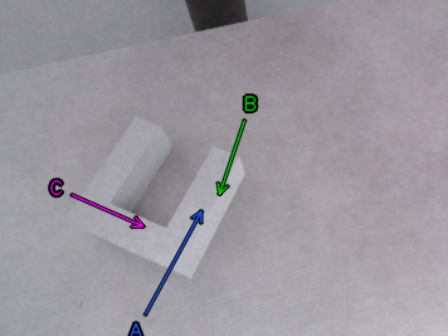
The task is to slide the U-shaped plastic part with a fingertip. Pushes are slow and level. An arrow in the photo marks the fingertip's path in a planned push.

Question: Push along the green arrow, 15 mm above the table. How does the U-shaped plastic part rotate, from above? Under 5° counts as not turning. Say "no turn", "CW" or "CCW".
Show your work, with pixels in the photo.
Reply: The push goes from (244, 120) to (219, 194).
In the photo, it goes mostly down.
The center of mass is at (157, 203).
The push's line passes right of the center of mass.
Pushing down, right of the center of mass, turns it clockwise.
Answer: CW
